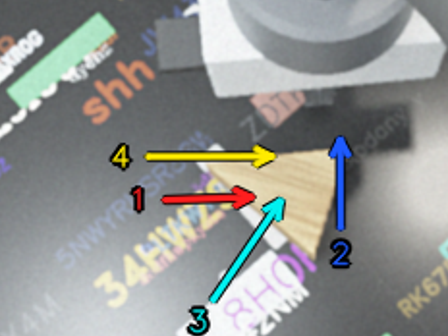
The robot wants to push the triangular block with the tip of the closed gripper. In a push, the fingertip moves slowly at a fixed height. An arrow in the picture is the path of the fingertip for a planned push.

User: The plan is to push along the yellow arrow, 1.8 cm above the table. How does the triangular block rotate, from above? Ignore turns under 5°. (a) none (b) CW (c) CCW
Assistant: a
